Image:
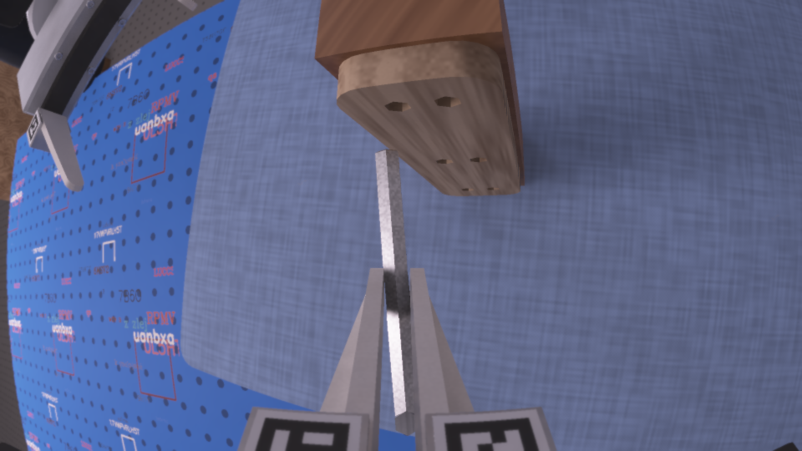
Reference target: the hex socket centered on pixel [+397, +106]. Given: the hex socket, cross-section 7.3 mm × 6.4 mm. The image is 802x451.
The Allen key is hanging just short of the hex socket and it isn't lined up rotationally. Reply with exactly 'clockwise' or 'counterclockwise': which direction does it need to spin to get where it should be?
counterclockwise
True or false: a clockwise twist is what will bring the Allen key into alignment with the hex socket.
False
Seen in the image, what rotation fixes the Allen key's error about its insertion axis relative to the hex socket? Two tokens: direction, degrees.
anticlockwise 15
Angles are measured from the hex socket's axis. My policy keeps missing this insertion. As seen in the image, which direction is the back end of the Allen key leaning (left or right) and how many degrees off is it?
Right, 6 degrees
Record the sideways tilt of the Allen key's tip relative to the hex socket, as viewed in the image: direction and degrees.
Left, 6°
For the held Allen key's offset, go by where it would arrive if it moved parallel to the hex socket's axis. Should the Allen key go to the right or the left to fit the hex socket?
It should go to the right.
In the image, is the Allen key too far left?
Yes
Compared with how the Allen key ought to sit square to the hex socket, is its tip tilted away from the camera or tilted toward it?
Away from the camera
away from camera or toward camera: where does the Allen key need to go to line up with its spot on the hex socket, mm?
toward camera, 6.6 mm
